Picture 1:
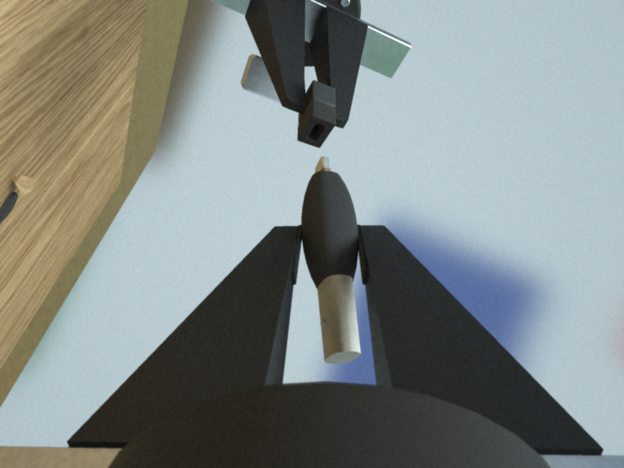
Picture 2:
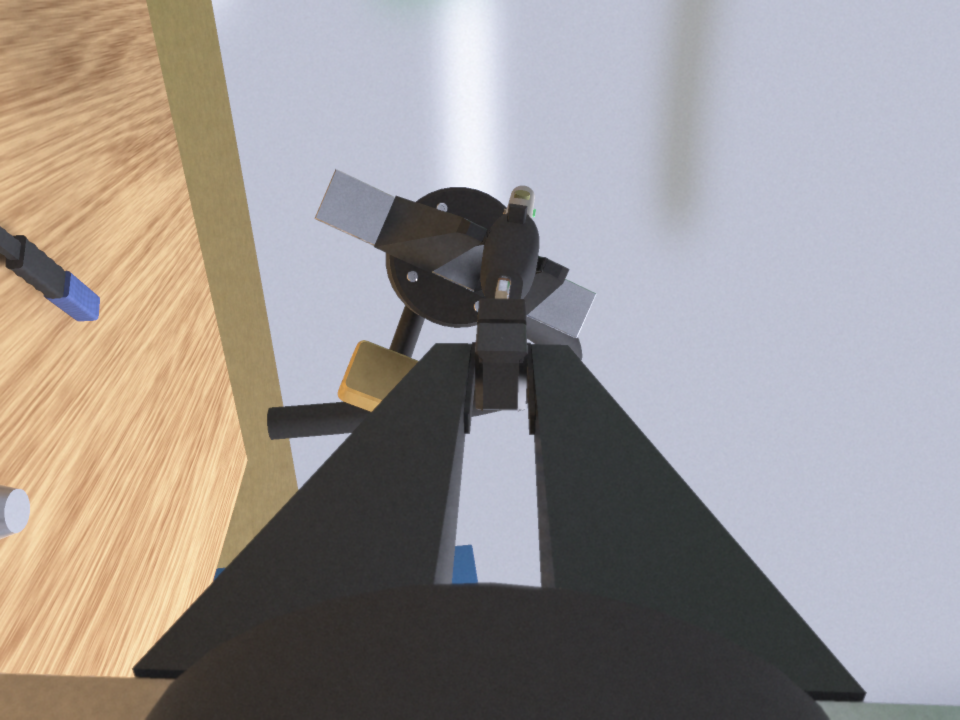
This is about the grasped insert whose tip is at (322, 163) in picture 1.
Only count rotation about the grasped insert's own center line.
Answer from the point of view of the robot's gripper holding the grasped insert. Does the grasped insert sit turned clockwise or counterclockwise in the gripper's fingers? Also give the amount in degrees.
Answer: Clockwise, 21.0°
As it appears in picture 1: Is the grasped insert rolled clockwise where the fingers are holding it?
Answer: Yes
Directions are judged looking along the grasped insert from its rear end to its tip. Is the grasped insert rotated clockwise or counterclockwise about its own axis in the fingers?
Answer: Clockwise
